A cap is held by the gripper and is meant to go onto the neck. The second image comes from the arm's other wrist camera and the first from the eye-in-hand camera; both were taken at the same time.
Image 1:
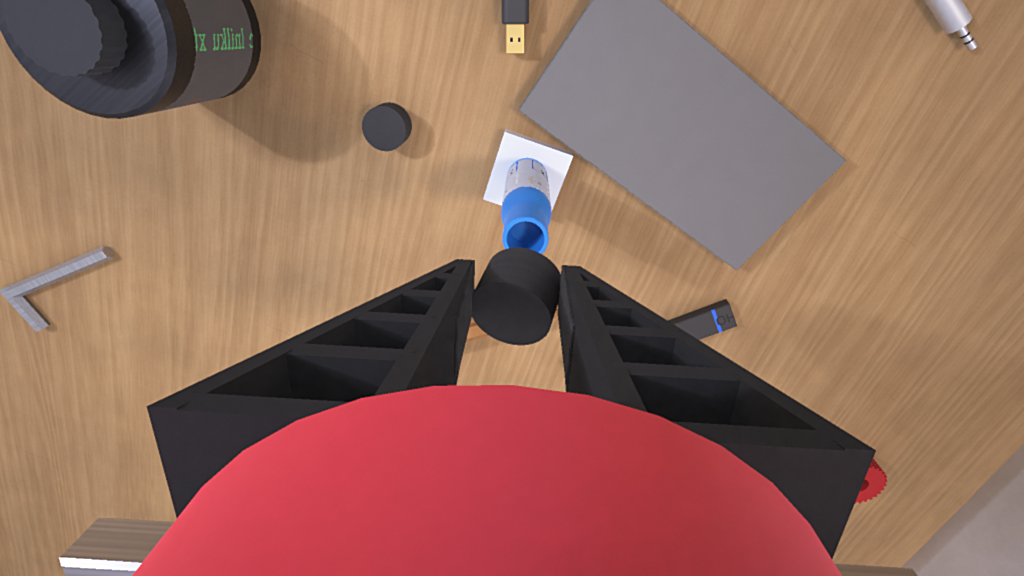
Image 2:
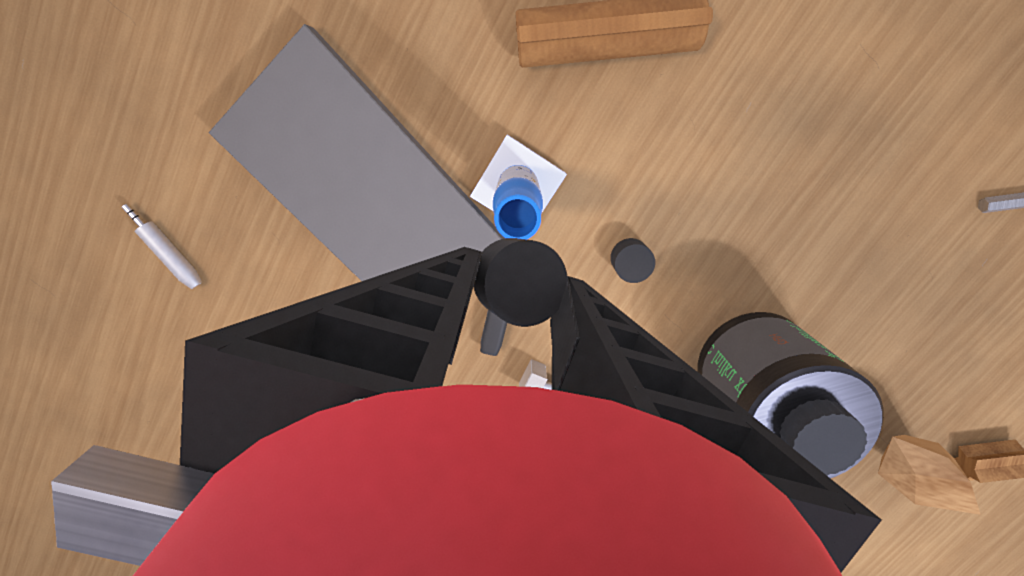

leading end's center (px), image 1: [524, 279]
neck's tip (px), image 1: [525, 239]
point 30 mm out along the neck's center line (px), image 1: [524, 274]
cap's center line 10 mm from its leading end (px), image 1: [514, 303]
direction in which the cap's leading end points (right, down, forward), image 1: [0.28, -0.64, 0.72]
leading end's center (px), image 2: [510, 277]
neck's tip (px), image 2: [517, 218]
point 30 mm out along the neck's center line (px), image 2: [517, 238]
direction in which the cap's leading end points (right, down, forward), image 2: [-0.28, -0.13, 0.95]
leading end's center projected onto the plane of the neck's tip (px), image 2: [512, 236]
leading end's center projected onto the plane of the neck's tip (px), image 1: [526, 221]
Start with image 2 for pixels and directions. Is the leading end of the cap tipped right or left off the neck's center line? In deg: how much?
left, 17°
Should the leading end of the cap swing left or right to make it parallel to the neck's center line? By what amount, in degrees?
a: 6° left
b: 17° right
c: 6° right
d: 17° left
b
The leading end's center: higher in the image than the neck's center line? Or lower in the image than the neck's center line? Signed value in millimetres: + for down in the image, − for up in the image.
6.6
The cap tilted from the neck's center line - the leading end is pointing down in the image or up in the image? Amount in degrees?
down, 11°
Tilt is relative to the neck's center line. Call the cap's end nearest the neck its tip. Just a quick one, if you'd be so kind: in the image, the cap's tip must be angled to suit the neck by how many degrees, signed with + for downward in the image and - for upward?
-11°
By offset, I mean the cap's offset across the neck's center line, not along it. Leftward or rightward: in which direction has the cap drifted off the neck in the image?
Leftward
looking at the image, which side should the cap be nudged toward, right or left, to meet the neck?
right
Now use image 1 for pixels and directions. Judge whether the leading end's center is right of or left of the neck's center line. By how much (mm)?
right, 0.1 mm
